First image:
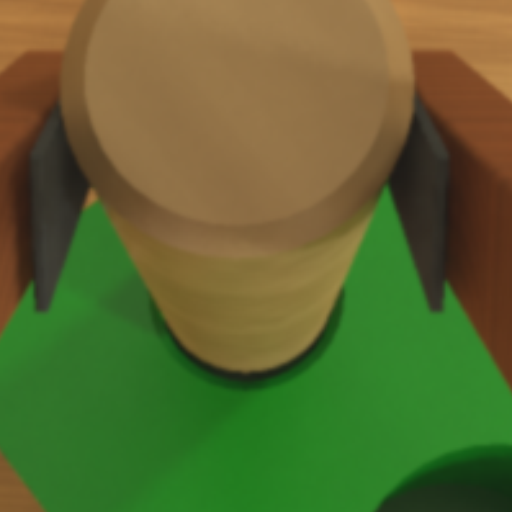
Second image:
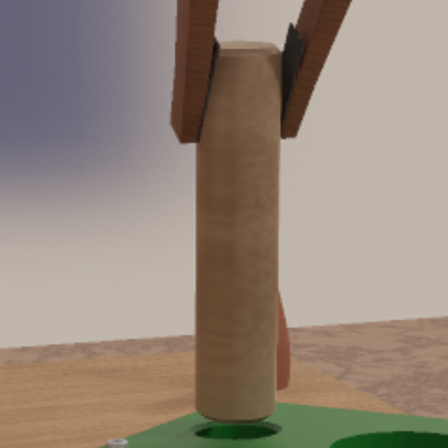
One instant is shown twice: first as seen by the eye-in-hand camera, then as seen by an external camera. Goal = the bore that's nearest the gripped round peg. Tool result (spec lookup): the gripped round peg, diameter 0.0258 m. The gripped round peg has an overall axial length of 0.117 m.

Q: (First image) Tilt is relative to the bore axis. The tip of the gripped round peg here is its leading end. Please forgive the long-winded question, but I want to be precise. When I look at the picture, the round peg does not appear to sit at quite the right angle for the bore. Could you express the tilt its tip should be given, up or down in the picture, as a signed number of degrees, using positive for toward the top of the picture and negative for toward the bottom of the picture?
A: -6°
